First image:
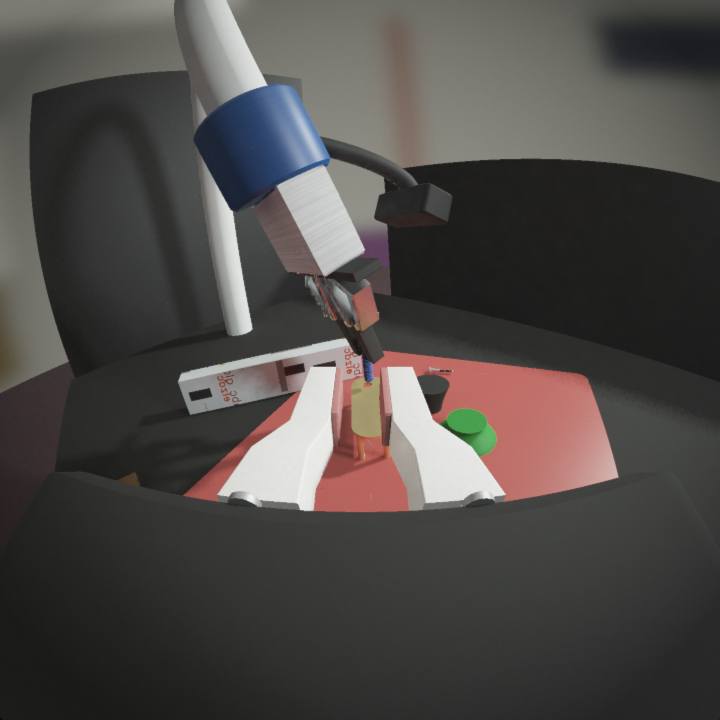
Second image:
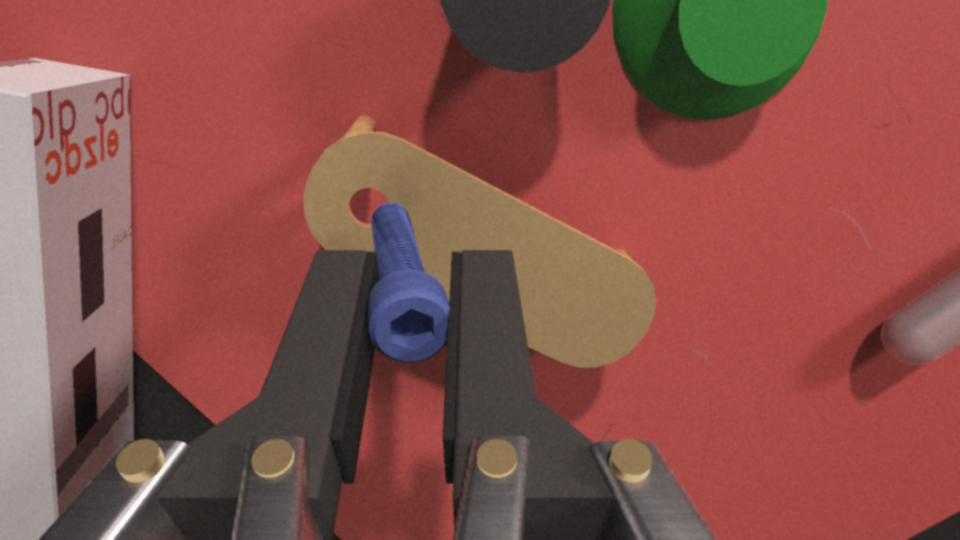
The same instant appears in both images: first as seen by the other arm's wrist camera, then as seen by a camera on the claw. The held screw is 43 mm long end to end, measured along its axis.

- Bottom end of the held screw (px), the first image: [368, 379]
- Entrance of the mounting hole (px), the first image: [367, 384]
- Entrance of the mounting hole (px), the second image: [369, 207]
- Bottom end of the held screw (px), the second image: [390, 219]
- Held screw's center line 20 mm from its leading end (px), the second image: [398, 262]
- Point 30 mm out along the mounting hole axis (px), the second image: [353, 257]
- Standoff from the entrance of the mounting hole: 7.6 mm
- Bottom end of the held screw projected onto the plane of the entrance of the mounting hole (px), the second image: [392, 209]
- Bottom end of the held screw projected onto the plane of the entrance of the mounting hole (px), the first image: [369, 387]
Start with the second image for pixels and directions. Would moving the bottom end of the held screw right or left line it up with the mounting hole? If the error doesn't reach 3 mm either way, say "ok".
Left
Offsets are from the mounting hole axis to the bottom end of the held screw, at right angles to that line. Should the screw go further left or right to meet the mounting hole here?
left
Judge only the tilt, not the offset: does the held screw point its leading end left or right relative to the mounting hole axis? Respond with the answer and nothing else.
Left
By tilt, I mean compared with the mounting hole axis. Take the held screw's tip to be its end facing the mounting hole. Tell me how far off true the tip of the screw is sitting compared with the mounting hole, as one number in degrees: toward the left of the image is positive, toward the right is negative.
8.5°
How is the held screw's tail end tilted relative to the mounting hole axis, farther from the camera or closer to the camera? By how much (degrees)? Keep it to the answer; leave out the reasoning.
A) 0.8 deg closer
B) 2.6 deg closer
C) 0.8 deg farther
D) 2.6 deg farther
D
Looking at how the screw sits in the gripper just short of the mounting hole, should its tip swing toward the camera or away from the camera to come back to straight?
Its tip should swing 2.6° away from the camera.
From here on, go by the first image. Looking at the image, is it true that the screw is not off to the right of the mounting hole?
No
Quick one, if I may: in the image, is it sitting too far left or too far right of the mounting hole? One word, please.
right
